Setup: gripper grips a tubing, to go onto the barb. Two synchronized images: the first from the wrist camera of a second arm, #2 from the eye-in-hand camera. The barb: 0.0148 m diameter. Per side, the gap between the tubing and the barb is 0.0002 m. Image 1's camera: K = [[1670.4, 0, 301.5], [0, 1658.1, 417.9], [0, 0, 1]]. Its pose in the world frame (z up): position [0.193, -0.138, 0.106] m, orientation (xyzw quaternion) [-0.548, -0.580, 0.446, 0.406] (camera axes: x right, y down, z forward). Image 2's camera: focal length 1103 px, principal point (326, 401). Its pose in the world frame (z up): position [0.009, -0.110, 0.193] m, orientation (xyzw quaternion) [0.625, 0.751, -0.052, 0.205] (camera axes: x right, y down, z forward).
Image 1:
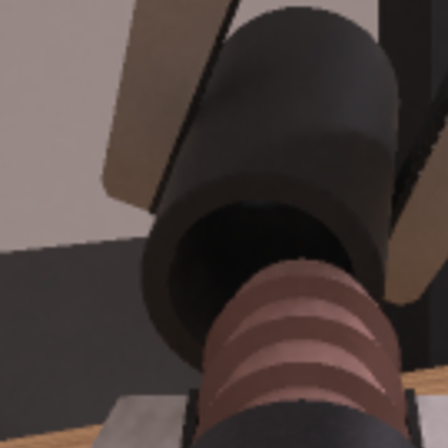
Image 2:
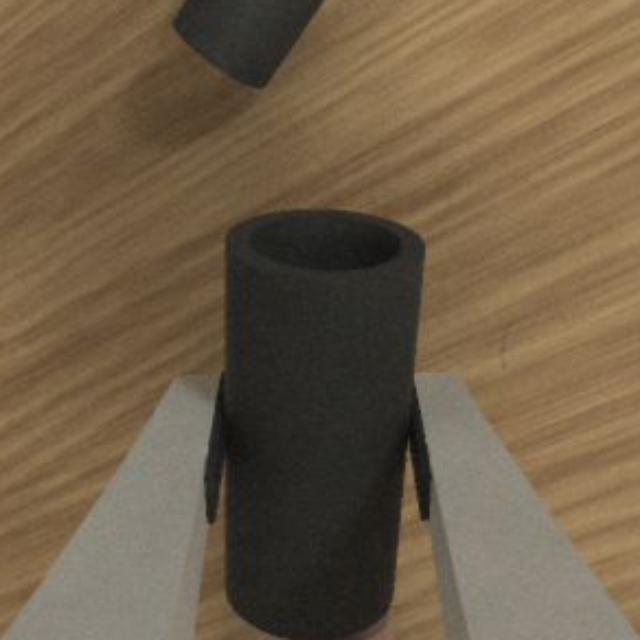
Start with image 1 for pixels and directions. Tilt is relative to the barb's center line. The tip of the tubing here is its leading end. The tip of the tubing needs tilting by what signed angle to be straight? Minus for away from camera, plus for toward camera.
+4°
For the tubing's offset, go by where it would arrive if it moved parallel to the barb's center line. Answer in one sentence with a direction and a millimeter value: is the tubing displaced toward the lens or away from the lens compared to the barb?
It is displaced 1.6 mm toward the lens.
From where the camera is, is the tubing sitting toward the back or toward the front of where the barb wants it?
front
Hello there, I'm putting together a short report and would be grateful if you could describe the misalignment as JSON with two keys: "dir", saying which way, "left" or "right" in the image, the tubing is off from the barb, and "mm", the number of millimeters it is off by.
{"dir": "left", "mm": 3.3}
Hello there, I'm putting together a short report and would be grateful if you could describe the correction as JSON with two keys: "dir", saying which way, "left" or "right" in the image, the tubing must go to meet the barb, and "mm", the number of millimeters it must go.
{"dir": "right", "mm": 3.3}
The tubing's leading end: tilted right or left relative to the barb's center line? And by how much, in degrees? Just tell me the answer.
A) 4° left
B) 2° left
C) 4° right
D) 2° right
A
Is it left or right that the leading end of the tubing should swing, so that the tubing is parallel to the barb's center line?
Right
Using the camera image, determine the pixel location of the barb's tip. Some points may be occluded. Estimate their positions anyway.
(301, 327)
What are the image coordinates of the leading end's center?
(261, 286)
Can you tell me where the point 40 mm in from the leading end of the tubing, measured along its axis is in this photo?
(300, 110)
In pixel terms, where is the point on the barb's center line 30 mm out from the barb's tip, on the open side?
(301, 198)
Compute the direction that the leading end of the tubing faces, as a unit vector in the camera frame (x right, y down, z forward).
[-0.08, 0.51, -0.85]
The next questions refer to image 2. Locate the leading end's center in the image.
(309, 587)
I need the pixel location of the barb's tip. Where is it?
(340, 615)
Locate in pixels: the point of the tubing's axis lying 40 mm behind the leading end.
(324, 267)
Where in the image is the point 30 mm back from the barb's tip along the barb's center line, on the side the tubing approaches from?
(341, 381)
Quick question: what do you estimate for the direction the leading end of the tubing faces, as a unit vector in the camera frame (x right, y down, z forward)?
[-0.04, 0.88, 0.48]
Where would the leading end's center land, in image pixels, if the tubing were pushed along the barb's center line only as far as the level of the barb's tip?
(310, 617)
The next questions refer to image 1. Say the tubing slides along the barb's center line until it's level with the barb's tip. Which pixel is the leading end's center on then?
(260, 307)
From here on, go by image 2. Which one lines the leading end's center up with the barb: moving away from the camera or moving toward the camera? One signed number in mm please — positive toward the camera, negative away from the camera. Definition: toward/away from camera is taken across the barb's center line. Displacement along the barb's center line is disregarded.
-0.4
